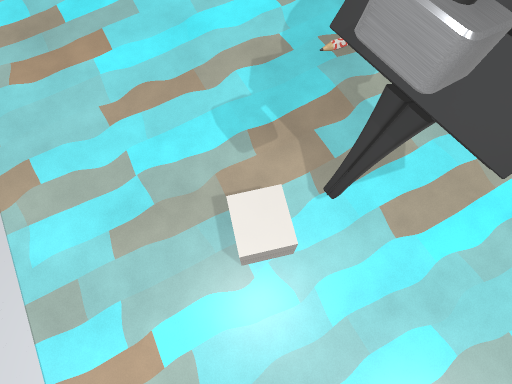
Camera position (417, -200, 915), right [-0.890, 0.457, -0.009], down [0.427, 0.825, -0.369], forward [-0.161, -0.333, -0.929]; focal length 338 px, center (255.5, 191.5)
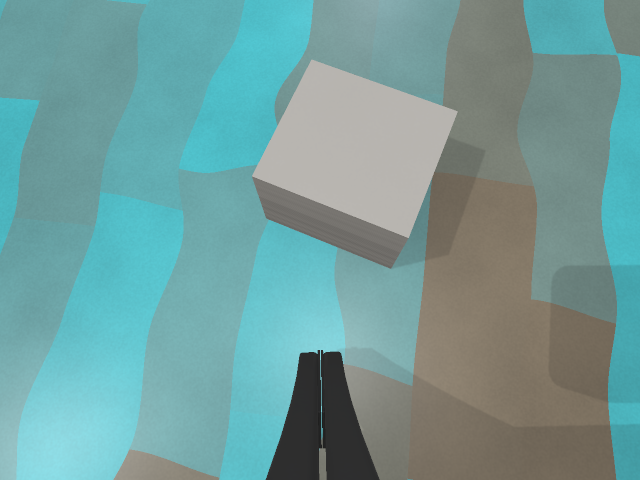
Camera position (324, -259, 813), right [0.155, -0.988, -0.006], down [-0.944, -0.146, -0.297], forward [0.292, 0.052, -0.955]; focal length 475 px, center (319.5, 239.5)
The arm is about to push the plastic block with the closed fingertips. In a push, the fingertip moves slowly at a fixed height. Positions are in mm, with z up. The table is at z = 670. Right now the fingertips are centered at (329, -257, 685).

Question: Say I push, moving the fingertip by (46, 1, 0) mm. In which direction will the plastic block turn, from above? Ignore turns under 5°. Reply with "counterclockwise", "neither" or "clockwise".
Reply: neither

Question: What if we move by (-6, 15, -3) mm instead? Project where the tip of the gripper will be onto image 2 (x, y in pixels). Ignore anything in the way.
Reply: (261, 380)
